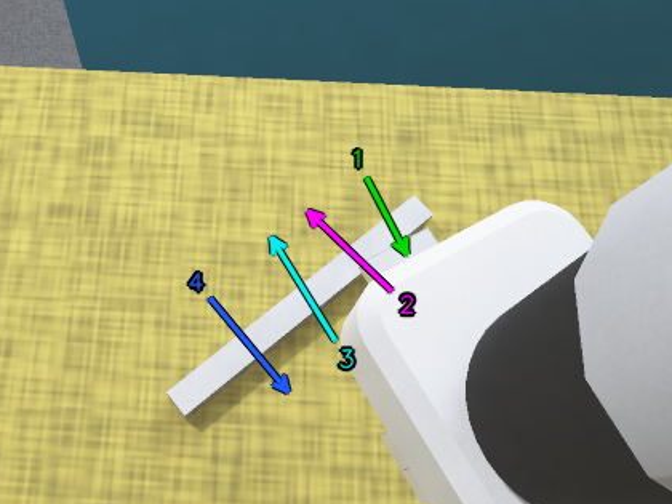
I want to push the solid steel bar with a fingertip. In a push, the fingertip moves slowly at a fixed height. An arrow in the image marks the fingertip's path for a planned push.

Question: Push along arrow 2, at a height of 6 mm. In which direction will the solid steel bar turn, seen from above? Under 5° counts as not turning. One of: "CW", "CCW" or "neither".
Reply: CCW
